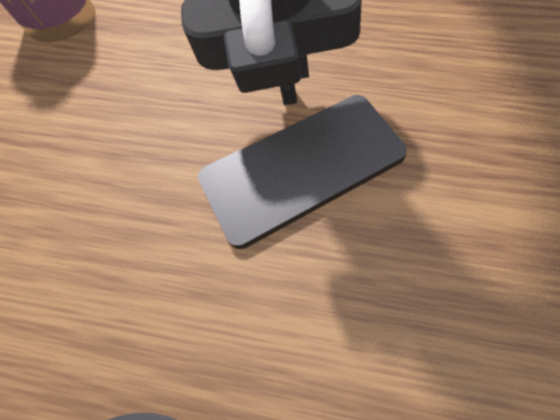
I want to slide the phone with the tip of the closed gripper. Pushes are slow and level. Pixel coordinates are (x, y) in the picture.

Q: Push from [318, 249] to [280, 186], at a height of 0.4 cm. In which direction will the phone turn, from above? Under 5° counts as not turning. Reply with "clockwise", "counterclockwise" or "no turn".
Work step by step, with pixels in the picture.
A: In the picture, it goes mostly up.
The center of mass is at [304, 165].
The push's line passes left of the center of mass.
Pushing up, left of the center of mass, turns it clockwise.
Answer: clockwise
